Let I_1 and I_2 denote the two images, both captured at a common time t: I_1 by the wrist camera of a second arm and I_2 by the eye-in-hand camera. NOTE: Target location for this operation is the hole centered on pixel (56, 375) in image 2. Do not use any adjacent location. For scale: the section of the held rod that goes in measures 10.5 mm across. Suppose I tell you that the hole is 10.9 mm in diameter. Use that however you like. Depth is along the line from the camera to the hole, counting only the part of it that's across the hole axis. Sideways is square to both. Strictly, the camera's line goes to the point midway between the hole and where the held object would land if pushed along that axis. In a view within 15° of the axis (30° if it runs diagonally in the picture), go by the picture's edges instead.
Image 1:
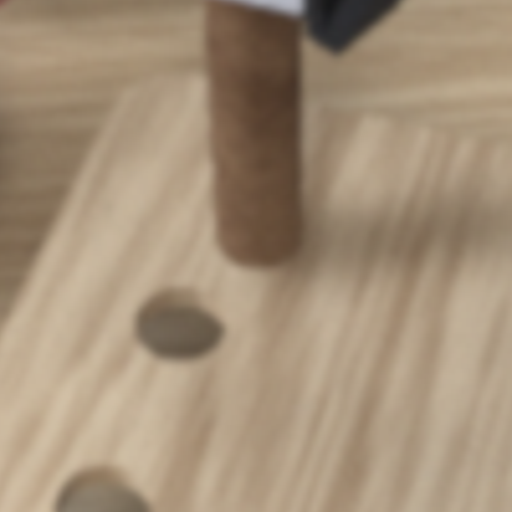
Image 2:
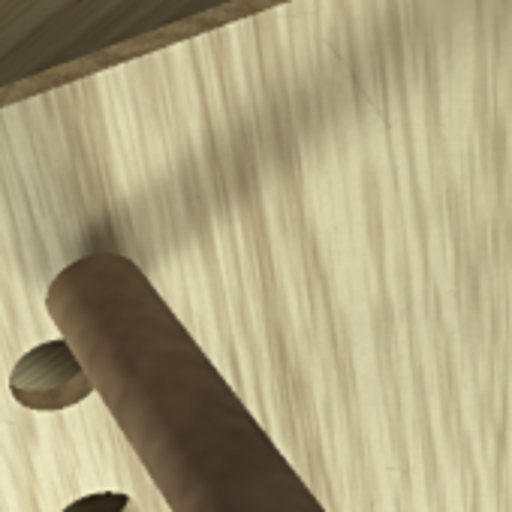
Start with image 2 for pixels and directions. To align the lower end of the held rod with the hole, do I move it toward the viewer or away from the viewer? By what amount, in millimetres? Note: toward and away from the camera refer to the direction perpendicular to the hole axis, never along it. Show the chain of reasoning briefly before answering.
Image 2: tip at [91, 288], hole at [56, 375]
Image 1: tip at [259, 239], hole at [180, 323]
Let g be the gap along the axis, d the offset away from image 2's camera, and s the offset to the right in image 2
s ≈ 8.1 mm
In image 2 it looks -6.8 mm out along the axis: 0.7 g + 0.72 d - 0.02 s = -6.8
In image 1 it looks 9.2 mm out along the axis: 0.59 g - 0.79 d - 0.16 s = 9.2
Solving: g = 2.4 mm, d = -11.5 mm
Answer: 11.5 mm away
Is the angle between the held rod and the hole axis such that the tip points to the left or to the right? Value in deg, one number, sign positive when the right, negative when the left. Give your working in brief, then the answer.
Tip at [91, 288]
30 mm back along its center line: [220, 474]
If it were straight, that would be at [218, 477]
The difference has a component of 2.6 px to the right
At about 11.84 px/mm, that's 2.6 / 11.84 = 0.2 mm
Its rear end leans asin(0.2 / 30) = 0° that way
Answer: 0
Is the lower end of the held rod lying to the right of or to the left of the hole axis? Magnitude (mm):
8.1 mm right
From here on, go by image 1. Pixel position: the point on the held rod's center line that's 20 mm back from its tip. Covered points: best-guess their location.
[255, 129]
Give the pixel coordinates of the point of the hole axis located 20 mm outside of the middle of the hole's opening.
[170, 217]
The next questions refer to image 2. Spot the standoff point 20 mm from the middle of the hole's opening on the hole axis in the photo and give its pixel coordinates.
[126, 495]
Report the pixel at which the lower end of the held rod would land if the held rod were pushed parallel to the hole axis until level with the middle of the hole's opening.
[83, 276]
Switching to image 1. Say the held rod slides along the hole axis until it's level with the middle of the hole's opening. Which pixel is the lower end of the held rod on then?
[259, 251]
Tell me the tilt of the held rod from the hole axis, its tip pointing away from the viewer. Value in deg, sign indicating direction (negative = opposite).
0
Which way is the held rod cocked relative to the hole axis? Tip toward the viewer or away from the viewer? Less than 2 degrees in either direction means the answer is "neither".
neither
